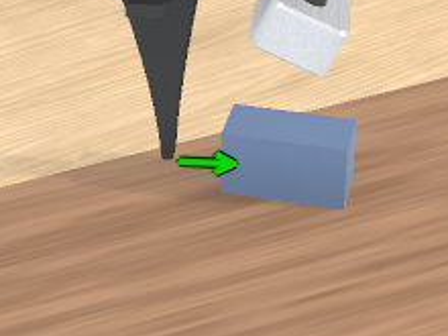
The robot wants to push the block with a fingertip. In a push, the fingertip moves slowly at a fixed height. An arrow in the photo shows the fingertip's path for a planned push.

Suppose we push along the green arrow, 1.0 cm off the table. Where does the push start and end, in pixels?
From (181, 161) to (233, 163)

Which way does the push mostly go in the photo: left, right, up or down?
right

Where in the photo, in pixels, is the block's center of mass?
(288, 156)

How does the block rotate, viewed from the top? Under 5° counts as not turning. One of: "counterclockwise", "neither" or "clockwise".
neither
